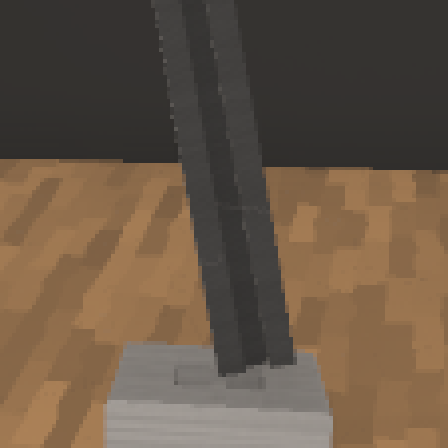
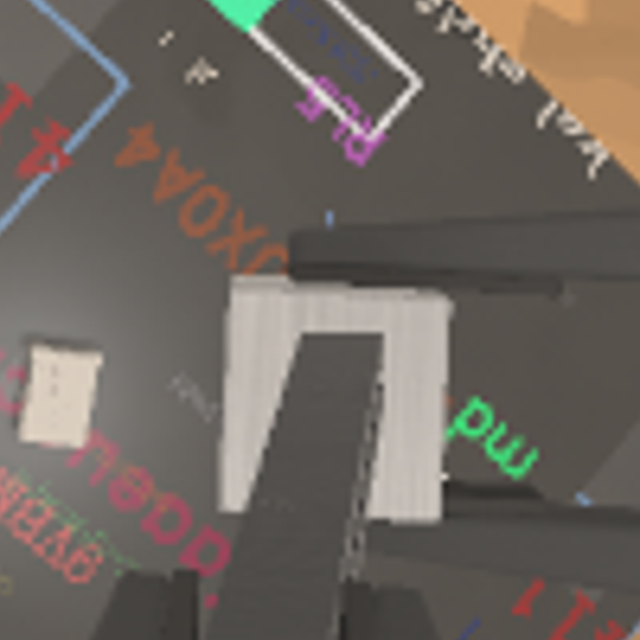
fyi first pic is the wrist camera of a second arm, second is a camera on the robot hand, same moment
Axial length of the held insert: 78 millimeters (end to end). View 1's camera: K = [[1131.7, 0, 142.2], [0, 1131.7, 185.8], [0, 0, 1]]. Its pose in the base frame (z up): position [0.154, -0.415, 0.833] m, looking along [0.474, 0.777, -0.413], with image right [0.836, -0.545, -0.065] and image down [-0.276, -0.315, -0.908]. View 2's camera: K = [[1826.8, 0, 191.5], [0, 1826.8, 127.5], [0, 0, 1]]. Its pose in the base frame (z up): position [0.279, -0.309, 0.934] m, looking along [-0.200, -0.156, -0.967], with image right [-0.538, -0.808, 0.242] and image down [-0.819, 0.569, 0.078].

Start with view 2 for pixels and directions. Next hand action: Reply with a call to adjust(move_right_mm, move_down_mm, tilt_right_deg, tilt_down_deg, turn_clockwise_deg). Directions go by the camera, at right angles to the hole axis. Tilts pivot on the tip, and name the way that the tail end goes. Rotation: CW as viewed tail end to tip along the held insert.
adjust(-0.7, 3.6, 6, -12, 3)
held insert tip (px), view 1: [255, 362]
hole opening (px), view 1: [219, 374]
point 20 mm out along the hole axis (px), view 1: [228, 187]
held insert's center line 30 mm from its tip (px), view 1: [205, 81]
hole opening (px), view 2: [334, 406]
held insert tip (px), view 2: [342, 371]
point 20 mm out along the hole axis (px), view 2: [341, 437]
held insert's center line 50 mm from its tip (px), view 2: [290, 598]
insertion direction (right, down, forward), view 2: [0.05, 0.02, 1.00]
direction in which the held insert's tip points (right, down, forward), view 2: [0.15, -0.20, 0.97]
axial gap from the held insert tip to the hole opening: 2 mm
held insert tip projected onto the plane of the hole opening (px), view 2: [341, 369]
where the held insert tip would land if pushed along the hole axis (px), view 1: [254, 378]
